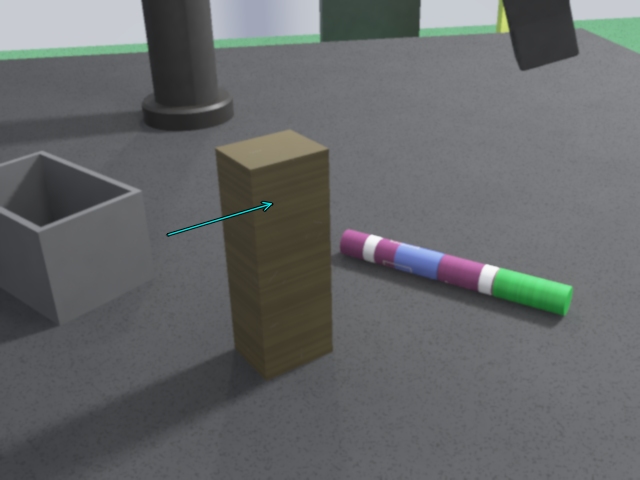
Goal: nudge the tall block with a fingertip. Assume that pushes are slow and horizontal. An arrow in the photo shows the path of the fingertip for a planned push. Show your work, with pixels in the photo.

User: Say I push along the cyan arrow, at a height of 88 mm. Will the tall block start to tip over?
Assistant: Center of mass: (278, 256)
Path: (168, 234) to (271, 203)
The push is 88 mm up, and the edge of the base is 20 mm past the center of mass.
Tipping takes table friction over about 0.2, and most tables have more.
Answer: Yes
